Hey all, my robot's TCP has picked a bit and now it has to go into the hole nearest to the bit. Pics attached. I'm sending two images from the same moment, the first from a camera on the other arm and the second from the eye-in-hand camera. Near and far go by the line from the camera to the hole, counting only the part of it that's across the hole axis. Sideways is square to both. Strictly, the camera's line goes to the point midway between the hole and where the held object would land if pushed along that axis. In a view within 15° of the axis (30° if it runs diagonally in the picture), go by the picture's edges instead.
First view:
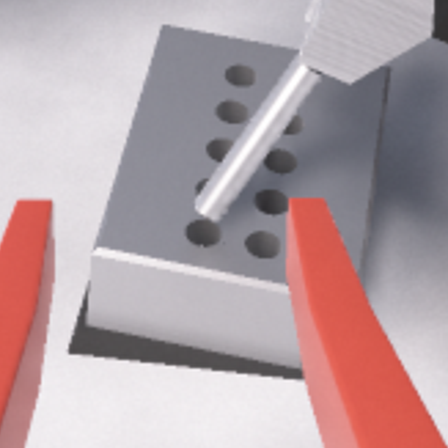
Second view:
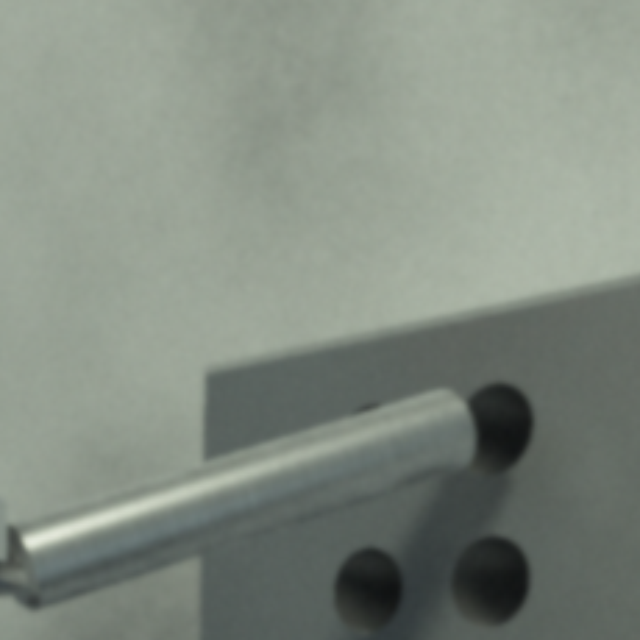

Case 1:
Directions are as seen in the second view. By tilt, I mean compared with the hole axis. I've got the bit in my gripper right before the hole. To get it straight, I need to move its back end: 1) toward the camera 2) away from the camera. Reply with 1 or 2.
1

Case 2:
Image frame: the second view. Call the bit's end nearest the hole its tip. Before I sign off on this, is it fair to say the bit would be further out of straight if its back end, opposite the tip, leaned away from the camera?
Yes

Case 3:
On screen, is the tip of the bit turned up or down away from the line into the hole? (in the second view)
up
